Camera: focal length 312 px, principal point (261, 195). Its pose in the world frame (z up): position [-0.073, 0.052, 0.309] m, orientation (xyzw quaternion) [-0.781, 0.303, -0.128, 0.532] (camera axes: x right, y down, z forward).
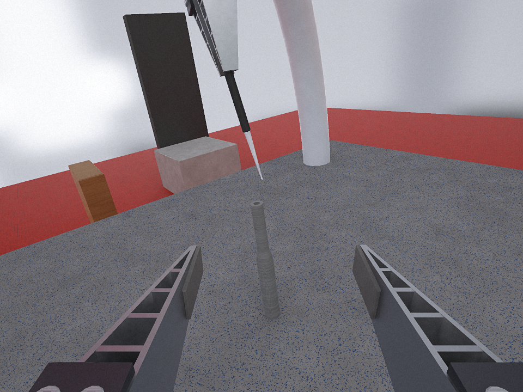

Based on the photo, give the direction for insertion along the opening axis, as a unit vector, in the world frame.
[0.00, 0.00, -1.00]
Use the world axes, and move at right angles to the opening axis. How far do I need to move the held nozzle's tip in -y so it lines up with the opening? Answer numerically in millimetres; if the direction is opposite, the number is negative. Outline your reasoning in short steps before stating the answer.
Move right ≈ -8.3 mm, along [0.82, -0.57, 0.00]
Move away from the camera ≈ -10.0 mm, along [0.57, 0.82, 0.00]
y: -8.3 × -0.57 + -10.0 × 0.82 = -3.5 mm
So: 3.5
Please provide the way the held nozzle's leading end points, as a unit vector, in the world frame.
[0.09, -0.17, -0.98]
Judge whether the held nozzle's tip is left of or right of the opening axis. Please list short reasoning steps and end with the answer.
Leading end at (262, 179), opening at (256, 203)
Gap along the axis ≈ 19.2 mm
Pushed straight in, it lands at (264, 197)
Its miss has a component of 8.6 px right
Scale that way ≈ 1.04 px/mm
Offset = 8.6 / 1.04 = 8.3 mm
So: Right
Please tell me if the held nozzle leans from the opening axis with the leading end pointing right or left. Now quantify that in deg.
10° right
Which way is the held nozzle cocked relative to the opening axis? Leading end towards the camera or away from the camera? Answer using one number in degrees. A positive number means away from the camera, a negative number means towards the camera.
-5
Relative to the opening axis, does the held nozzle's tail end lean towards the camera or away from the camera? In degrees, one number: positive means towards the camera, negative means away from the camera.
-5
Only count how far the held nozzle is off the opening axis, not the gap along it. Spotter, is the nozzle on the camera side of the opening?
No
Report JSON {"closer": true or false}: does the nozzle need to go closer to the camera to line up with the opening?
{"closer": true}
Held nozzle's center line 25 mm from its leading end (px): (254, 155)
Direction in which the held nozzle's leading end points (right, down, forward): [0.29, 0.90, 0.32]
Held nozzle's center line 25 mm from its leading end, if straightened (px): (258, 154)
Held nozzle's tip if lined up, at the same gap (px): (253, 184)
